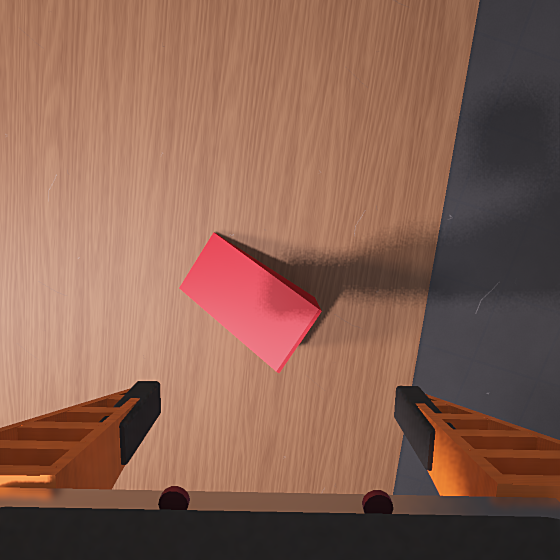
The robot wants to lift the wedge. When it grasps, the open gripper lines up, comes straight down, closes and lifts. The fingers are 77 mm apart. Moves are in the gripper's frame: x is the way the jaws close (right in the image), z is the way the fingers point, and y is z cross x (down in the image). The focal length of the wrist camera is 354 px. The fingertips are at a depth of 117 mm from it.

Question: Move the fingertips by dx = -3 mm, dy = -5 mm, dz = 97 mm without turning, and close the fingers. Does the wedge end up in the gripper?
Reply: No

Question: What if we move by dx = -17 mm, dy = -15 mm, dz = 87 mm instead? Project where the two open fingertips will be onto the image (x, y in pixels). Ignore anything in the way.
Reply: (182, 299) and (318, 301)

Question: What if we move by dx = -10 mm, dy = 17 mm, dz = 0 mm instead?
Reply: (132, 444) and (360, 448)

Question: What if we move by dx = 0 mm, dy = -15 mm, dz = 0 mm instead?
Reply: (159, 354) and (397, 358)
